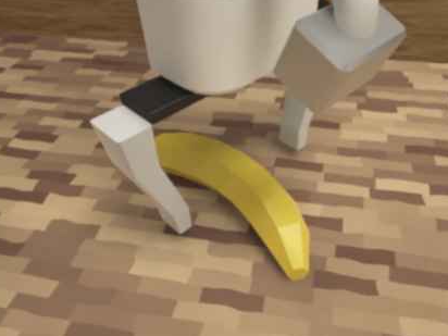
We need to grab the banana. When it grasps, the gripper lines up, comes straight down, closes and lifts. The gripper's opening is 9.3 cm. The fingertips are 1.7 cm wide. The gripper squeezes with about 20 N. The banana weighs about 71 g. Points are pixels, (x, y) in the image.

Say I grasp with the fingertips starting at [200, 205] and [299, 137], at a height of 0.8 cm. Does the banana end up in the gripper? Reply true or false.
true
